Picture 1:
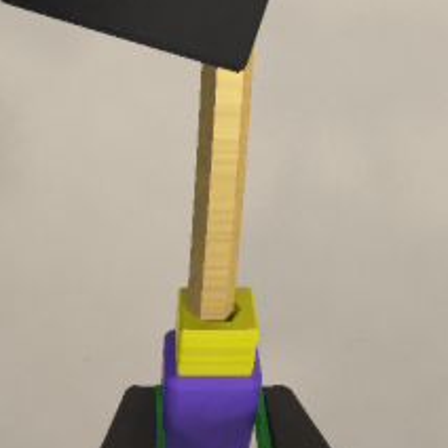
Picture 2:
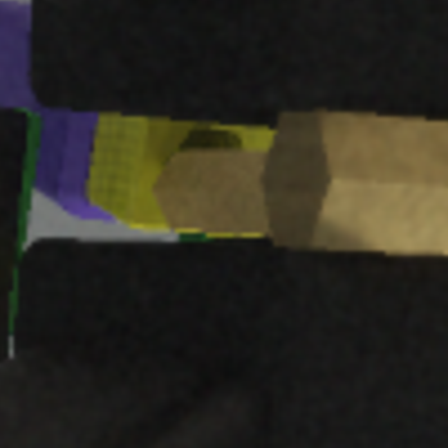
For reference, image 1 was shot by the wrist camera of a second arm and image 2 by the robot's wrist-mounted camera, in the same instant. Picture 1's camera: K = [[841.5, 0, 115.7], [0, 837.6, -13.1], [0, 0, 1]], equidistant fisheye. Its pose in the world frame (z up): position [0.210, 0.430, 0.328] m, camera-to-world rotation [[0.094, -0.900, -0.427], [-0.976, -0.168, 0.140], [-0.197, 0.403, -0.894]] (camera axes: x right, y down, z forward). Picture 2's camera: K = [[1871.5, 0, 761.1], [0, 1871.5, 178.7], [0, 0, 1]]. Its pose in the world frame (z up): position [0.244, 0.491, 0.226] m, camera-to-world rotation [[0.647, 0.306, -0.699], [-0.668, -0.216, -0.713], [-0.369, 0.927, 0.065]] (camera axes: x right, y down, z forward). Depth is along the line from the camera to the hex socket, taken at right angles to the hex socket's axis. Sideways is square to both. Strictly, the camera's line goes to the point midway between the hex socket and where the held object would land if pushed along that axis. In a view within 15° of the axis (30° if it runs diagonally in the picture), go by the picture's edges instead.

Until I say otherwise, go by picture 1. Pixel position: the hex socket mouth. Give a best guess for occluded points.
(217, 308)

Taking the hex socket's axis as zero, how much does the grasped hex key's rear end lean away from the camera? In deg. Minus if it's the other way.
12

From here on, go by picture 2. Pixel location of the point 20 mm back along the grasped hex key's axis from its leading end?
(327, 195)

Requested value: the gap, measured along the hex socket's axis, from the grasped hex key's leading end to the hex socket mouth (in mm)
1

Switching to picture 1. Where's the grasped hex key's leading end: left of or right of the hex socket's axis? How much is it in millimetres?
1 mm left

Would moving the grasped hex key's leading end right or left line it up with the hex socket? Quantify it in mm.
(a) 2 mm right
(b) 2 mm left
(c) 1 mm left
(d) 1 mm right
d

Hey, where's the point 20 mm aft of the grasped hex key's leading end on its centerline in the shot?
(220, 171)

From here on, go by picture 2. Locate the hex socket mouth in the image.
(209, 168)

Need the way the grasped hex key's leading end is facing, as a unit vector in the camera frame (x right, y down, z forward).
[-0.64, -0.01, 0.77]

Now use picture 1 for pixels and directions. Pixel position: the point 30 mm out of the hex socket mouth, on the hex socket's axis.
(237, 112)

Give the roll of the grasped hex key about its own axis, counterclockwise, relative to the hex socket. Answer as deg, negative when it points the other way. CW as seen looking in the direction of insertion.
1

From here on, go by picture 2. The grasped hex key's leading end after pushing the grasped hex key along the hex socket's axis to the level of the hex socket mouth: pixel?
(188, 189)

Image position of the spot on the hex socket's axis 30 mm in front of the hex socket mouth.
(410, 278)

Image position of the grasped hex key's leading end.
(192, 191)

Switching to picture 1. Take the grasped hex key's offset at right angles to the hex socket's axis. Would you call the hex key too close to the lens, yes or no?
Yes

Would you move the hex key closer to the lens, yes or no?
No

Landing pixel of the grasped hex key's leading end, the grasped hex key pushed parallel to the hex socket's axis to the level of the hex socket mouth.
(209, 316)

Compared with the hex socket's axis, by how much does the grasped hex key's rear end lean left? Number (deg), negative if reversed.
1

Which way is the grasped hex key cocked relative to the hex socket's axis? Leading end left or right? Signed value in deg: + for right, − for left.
1

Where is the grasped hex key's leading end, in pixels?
(209, 312)
